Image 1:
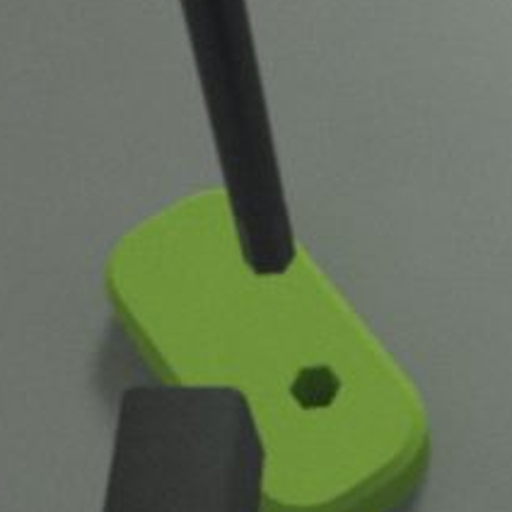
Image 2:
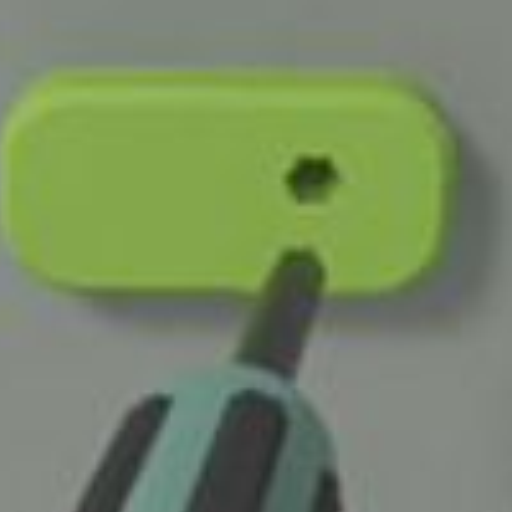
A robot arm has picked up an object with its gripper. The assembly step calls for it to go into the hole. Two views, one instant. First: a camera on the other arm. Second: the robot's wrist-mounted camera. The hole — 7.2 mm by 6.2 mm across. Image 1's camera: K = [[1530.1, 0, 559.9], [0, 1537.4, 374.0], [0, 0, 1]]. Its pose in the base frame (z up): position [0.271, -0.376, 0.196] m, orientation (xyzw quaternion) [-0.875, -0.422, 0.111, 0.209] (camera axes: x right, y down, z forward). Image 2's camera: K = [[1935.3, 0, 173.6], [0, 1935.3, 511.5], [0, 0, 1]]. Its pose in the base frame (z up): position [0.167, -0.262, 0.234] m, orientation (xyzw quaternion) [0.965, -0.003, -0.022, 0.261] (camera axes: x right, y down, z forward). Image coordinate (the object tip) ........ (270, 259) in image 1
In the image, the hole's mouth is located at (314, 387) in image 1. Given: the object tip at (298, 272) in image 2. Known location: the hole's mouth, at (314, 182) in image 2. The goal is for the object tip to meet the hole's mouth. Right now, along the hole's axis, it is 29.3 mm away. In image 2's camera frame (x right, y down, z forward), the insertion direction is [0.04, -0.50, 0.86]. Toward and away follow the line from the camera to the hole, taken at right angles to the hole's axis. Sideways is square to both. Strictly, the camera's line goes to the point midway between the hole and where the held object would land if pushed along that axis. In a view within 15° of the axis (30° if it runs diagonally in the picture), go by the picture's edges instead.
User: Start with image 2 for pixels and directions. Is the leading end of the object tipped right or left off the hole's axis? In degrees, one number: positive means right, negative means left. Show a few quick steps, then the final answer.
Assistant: Leading end at (298, 272)
50 mm back along its center line: (239, 435)
If it were straight, that would be at (307, 502)
The difference has a component of 64.2 px left
At about 11.69 px/mm, that's 64.2 / 11.69 = 5.5 mm
Its rear end leans asin(5.5 / 50) = 6° that way, so its leading end points right
Answer: 6
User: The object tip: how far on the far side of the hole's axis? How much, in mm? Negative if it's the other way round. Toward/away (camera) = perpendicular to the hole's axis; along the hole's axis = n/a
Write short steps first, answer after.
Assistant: Image 2: leading end at (298, 272), hole at (314, 182)
Image 1: leading end at (270, 259), hole at (314, 387)
Let g be the gap along the axis, d the offset away from image 2's camera, and s the offset to the right in image 2
s ≈ -2.3 mm
In image 2 it looks 9.4 mm out along the axis: 0.35 g + 0.94 d + 0.01 s = 9.4
In image 1 it looks 16.2 mm out along the axis: 0.48 g - 0.31 d - 0.82 s = 16.2
Solving: g = 29.3 mm, d = -0.9 mm
Answer: -0.9
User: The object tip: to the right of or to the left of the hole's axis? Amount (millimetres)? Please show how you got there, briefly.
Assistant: Leading end at (298, 272), hole at (314, 182)
Gap along the axis ≈ 29.3 mm
Pushed straight in, it lands at (295, 176)
Its miss has a component of 18.7 px left
Scale that way ≈ 8.24 px/mm
Offset = 18.7 / 8.24 = 2.3 mm
Answer: left, 2.3 mm
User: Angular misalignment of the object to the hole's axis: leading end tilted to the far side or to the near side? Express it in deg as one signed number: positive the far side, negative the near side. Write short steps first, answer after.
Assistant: Leading end at (298, 272)
50 mm back along its center line: (239, 435)
If it were straight, that would be at (307, 502)
The difference has a component of 65.7 px to the near side
At about 10.22 px/mm, that's 65.7 / 10.22 = 6.4 mm
Its rear end leans asin(6.4 / 50) = 7° that way, so its leading end points to the far side
Answer: 7
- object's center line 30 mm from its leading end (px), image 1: (228, 69)
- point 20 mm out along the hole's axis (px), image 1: (289, 314)
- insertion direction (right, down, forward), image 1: [0.02, 0.46, 0.89]
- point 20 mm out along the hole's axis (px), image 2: (318, 246)
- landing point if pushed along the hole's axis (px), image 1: (310, 372)
